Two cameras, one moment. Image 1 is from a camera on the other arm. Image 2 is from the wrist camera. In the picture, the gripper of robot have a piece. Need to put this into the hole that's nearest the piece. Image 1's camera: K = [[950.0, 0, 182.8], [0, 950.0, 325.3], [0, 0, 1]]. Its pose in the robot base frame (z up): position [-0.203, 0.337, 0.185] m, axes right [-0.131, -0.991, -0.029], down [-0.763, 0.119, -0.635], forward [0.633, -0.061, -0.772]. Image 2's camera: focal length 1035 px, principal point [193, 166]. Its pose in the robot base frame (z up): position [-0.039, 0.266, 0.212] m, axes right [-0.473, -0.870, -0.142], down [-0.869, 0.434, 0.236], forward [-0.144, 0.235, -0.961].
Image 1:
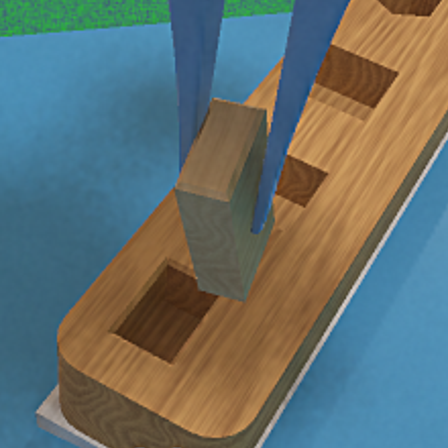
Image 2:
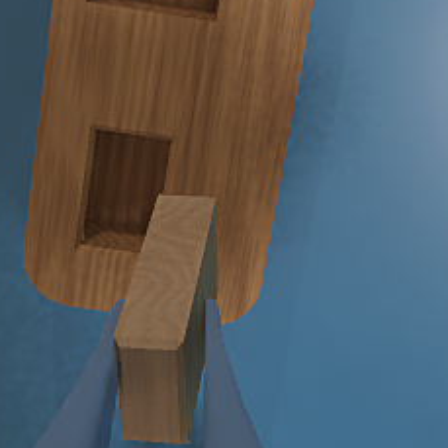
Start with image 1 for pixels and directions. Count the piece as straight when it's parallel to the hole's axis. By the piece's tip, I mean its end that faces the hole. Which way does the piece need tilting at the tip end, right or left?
Left
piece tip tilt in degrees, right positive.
10
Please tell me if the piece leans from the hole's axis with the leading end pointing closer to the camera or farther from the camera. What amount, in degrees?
13° farther
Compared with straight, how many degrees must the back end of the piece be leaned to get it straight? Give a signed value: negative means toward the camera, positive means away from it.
+13°
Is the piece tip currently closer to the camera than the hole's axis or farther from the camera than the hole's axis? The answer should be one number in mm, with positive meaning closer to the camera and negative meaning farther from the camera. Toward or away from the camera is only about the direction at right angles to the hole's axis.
+3
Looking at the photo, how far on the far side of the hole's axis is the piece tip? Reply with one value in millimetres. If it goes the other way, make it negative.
-3
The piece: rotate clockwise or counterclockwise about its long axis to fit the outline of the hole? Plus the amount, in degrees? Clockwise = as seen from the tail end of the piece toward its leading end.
9° clockwise
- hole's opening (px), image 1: [169, 309]
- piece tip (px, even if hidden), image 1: [237, 257]
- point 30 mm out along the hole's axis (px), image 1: [180, 218]
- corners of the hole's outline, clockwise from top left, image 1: [168, 261], [222, 288], [170, 361], [113, 330]
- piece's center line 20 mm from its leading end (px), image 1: [229, 205]
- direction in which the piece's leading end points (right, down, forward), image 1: [0.13, 0.41, 0.90]
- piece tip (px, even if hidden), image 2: [189, 240]
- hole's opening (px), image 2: [125, 194]
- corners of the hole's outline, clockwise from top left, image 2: [95, 130], [171, 141], [153, 257], [80, 246]
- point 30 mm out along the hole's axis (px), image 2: [111, 246]
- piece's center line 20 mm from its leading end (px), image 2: [171, 313]
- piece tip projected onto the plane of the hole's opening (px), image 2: [191, 197]
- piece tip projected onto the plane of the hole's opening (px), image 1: [222, 330]
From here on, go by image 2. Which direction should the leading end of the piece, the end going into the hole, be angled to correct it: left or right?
left
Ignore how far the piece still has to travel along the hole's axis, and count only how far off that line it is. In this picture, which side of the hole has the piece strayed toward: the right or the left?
It has strayed toward the right.
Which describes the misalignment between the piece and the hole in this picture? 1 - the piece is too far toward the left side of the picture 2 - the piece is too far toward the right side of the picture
2
